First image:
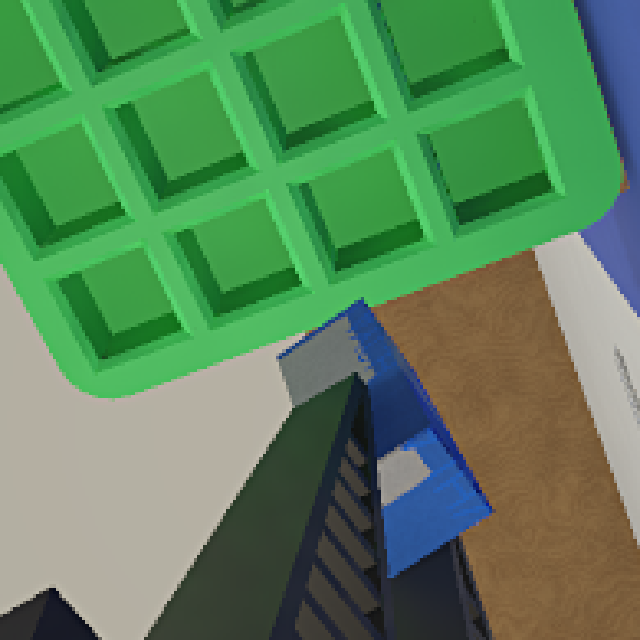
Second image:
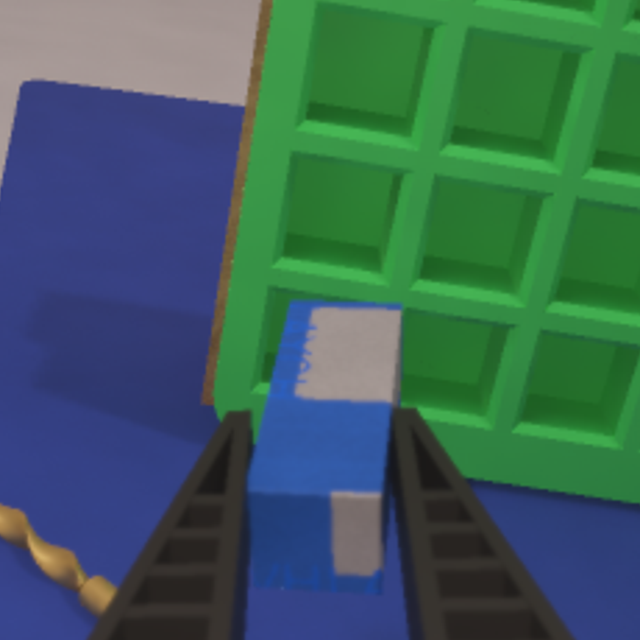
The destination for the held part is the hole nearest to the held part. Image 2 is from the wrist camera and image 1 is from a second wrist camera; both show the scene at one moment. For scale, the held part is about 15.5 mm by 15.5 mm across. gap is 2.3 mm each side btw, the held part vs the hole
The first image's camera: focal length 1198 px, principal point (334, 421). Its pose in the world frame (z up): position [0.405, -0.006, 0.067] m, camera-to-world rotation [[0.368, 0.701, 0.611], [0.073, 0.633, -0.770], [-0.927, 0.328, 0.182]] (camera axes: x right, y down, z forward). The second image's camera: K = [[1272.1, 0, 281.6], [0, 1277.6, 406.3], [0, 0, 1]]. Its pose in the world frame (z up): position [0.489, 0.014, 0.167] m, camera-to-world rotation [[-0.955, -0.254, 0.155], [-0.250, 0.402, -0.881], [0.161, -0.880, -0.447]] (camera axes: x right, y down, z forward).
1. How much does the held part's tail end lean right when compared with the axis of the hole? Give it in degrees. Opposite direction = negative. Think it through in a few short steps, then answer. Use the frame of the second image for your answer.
Leading end at (347, 347)
30 mm back along its center line: (325, 479)
If it were straight, that would be at (354, 448)
The difference has a component of 31.4 px left
At about 8.16 px/mm, that's 31.4 / 8.16 = 3.8 mm
Its tail end leans asin(3.8 / 30) = 7° that way, so its leading end points right
Answer: -7

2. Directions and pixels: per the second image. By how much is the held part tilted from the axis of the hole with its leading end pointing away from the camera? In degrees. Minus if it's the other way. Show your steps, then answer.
If it were straight, the held part would be seen about 24° from end-on
It's seen about 33° from end-on
Its tail end leans 33 - 24 = 9° away from the camera, so its leading end points towards the camera
Answer: -9

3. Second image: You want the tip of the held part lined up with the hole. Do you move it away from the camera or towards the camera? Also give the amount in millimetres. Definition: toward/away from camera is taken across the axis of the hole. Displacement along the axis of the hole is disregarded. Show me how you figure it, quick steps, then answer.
The second image: leading end at (347, 347), hole at (341, 219)
The first image: leading end at (346, 363), hole at (362, 214)
Let g be the gap along the axis, d the offset away from the second image's camera, and s the offset to the right in the second image
s ≈ -0.6 mm
In the second image it looks 17.9 mm out along the axis: 0.32 g + 0.95 d = 17.9
In the first image it looks 22.3 mm out along the axis: 0.29 g - 0.55 d - 0.78 s = 22.3
Solving: g = 67.7 mm, d = -4.0 mm
Answer: 4.0 mm away

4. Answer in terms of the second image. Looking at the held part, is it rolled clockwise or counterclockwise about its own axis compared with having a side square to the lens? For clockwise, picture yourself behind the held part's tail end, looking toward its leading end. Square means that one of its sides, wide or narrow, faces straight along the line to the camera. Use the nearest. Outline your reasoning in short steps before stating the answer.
Across its leading end, its midline runs from (293, 345) to (401, 349)
Square to the camera, that would run from (293, 338) to (401, 356)
So it's rolled about 9° counterclockwise
Answer: Counterclockwise

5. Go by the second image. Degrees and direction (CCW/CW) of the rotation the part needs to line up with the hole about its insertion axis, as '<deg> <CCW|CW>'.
11 CW

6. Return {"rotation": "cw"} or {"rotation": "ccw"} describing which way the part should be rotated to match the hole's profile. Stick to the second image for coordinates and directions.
{"rotation": "cw"}
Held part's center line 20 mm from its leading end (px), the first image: (373, 423)
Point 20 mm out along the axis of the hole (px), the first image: (362, 246)
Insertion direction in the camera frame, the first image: [0.02, -0.45, 0.89]
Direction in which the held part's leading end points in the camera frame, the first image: [-0.18, -0.46, 0.87]
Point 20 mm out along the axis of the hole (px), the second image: (344, 256)
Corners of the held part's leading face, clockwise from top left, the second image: (291, 298), (402, 302), (401, 394), (295, 390)
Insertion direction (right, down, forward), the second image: [0.02, -0.45, 0.89]
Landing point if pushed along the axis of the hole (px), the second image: (337, 200)
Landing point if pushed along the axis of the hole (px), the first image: (348, 227)

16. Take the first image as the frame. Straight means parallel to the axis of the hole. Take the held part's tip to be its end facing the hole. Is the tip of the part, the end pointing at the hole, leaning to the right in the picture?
No

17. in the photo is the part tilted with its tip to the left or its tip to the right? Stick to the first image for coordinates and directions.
left
